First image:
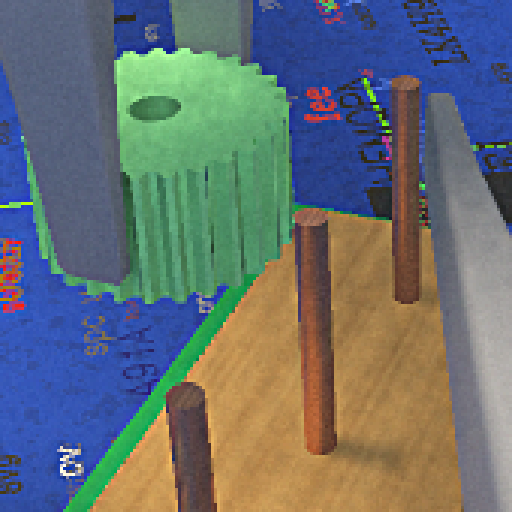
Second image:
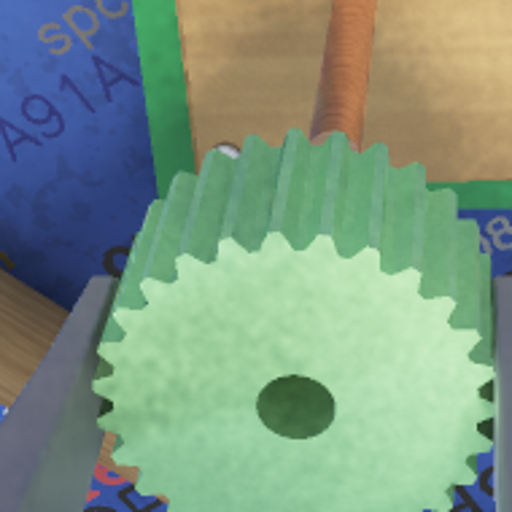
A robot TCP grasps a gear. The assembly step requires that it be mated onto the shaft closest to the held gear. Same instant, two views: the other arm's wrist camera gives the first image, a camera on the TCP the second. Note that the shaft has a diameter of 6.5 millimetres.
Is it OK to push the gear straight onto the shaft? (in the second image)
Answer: Yes. It's lined up and straight, so push it straight on.
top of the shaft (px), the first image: [184, 395]
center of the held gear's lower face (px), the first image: [166, 229]
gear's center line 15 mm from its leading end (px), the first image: [157, 142]
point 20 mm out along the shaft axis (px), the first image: [174, 293]
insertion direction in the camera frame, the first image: [0.05, 0.86, 0.51]
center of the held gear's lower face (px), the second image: [313, 292]
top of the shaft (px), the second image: [333, 155]
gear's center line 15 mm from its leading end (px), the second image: [301, 374]
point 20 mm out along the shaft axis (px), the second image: [321, 238]
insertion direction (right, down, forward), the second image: [0.00, -0.56, 0.83]
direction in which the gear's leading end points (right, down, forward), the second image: [0.00, -0.56, 0.83]
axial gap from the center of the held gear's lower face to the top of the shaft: 0.0318 m
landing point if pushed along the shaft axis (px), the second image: [332, 154]
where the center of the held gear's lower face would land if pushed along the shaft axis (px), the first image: [183, 394]
